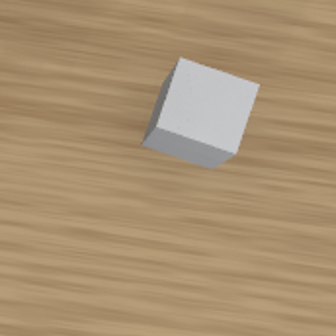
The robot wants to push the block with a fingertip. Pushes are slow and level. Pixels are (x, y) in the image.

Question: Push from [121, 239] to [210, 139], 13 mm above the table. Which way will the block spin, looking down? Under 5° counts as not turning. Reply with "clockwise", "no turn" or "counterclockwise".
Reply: counterclockwise
